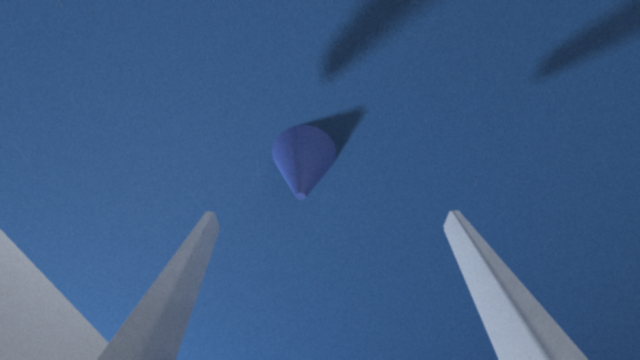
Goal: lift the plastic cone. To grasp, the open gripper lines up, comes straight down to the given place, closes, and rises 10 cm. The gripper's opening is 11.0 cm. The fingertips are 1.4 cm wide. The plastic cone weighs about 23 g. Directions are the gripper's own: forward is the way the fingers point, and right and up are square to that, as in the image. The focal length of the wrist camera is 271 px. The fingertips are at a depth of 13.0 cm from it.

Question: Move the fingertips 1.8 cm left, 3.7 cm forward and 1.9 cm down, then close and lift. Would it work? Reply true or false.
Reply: false

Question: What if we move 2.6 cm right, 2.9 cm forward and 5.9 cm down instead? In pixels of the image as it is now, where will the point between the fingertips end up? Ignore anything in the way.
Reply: [365, 248]

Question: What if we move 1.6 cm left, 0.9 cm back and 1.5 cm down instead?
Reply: [299, 253]
